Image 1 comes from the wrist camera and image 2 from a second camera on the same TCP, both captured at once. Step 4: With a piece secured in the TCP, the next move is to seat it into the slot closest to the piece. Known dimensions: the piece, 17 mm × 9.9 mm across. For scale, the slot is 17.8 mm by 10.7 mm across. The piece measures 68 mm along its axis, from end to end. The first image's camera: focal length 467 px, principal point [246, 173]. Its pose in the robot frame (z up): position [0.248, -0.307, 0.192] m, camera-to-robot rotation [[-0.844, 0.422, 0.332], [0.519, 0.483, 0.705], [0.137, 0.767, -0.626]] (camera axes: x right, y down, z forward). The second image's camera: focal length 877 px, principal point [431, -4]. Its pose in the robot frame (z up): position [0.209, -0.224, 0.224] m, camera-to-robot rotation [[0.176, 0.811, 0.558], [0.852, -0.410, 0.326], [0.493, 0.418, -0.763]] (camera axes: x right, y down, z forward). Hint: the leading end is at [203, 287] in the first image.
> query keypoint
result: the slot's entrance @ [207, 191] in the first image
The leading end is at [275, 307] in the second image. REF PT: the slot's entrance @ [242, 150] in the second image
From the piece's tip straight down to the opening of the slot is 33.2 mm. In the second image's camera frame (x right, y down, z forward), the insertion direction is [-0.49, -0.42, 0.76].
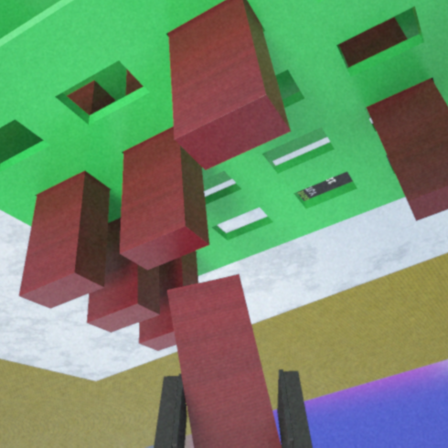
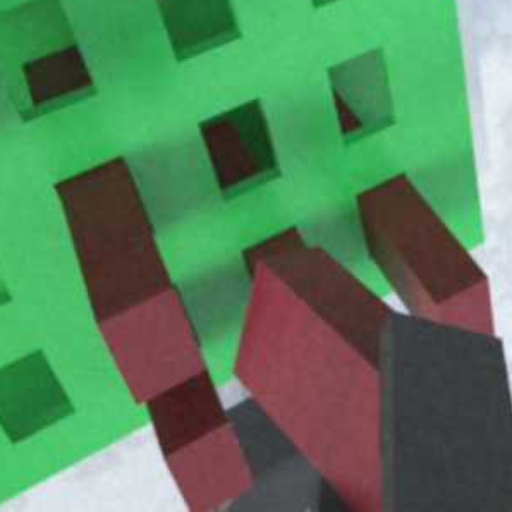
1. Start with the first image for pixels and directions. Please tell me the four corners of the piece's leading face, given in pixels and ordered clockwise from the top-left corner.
[167, 290], [239, 273], [237, 284], [170, 299]

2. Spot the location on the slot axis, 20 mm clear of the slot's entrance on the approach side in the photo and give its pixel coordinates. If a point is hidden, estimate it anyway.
[213, 250]

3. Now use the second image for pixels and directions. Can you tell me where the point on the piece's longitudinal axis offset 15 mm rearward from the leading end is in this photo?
[344, 375]

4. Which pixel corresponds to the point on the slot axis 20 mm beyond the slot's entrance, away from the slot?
[286, 224]

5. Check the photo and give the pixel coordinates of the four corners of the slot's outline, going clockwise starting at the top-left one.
[197, 123], [260, 96], [282, 175], [224, 202]

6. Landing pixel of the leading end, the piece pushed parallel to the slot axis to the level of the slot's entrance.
[203, 168]

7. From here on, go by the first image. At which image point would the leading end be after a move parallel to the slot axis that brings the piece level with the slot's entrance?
[194, 180]

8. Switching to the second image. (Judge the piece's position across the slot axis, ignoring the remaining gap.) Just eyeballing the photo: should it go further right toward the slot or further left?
It should go further right.

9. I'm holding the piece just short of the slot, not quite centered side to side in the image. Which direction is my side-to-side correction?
Rightward.

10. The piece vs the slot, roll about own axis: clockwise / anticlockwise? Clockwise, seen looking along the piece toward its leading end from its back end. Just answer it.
clockwise

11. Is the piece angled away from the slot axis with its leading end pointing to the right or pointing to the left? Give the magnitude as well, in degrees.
left, 13°

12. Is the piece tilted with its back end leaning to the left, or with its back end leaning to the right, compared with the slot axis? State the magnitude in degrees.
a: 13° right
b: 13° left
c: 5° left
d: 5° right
a

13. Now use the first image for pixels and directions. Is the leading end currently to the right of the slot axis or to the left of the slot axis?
left

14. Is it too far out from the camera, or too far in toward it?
Too far in toward the camera, 5.9 mm.

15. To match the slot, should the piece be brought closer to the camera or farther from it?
Farther

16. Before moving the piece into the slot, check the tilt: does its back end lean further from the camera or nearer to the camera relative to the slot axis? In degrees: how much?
further, 12°

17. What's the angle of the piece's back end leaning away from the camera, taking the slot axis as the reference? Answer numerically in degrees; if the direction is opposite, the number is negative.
12
